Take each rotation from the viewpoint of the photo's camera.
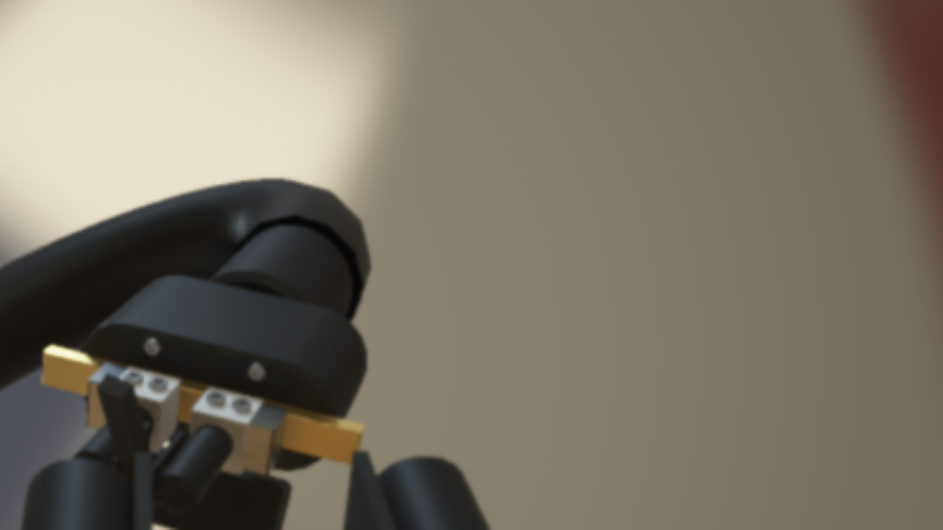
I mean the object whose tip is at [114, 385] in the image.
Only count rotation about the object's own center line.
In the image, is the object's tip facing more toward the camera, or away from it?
toward
